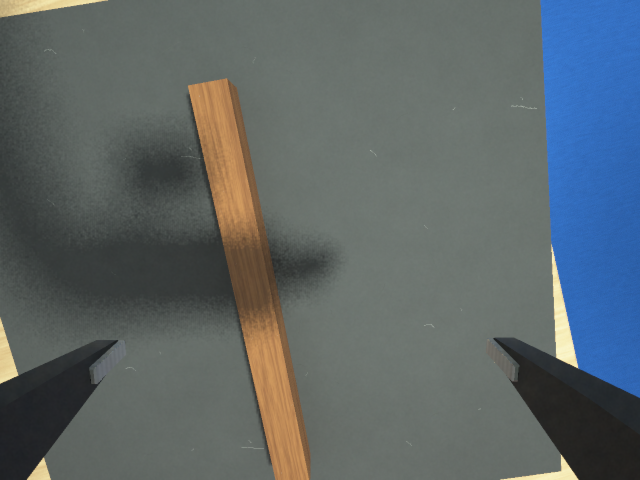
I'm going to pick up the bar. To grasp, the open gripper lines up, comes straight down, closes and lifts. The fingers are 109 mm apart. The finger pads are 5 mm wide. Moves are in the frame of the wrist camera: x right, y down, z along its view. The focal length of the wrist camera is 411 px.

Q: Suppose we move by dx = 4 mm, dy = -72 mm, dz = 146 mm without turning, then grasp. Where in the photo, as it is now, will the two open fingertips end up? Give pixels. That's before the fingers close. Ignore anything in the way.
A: (236, 180) and (402, 179)

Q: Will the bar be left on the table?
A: Yes
